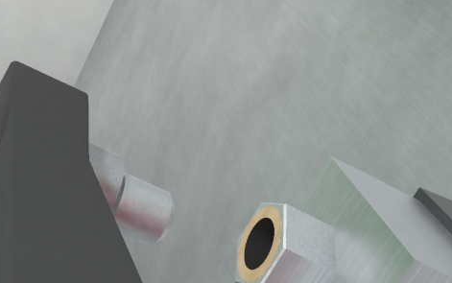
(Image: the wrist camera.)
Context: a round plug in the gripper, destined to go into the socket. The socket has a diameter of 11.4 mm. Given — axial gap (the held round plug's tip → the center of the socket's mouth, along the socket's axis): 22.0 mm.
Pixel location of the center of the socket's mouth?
(259, 243)
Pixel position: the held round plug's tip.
(165, 221)
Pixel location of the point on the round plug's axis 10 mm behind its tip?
(122, 202)
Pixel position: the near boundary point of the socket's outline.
(271, 248)
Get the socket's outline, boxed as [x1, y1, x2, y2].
[244, 217, 274, 269]
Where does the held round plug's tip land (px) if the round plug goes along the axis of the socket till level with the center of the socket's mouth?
(257, 265)
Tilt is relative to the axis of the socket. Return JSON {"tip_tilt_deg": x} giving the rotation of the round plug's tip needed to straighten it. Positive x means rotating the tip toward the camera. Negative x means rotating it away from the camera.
{"tip_tilt_deg": 2.0}
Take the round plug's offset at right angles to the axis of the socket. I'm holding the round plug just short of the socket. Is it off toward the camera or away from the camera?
It's off toward the camera.
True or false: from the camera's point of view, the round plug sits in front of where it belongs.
True
